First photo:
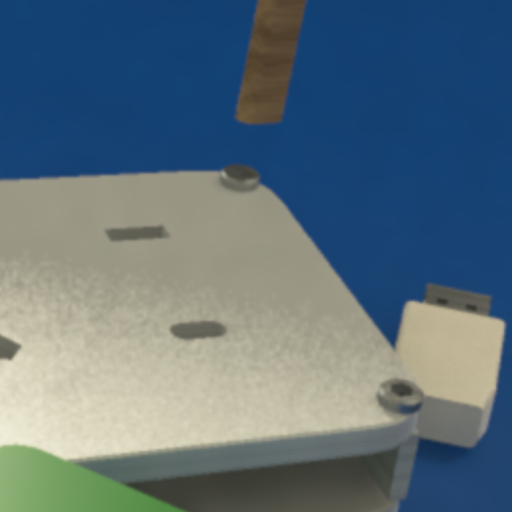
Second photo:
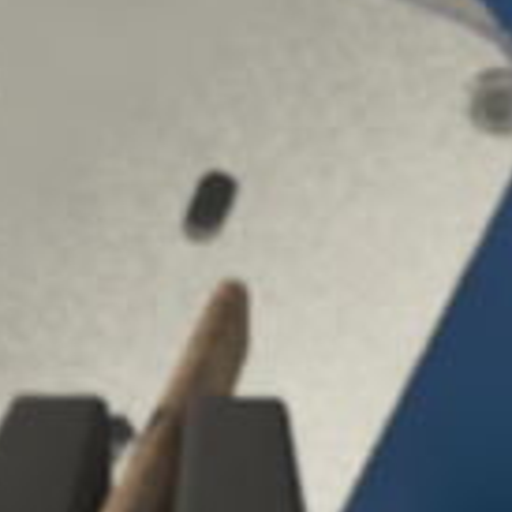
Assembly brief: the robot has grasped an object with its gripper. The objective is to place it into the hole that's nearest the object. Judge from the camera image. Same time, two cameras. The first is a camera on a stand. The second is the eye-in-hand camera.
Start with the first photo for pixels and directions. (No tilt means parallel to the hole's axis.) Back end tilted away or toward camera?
away

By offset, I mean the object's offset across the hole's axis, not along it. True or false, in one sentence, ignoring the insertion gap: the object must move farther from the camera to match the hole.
True, it must move farther from the camera.

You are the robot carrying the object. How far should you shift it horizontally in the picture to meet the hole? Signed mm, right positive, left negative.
-4.5 mm

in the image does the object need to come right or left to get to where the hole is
left

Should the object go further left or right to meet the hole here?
left

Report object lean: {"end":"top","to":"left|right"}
{"end":"top","to":"right"}

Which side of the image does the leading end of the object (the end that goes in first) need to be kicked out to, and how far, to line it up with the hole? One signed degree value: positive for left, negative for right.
-3°
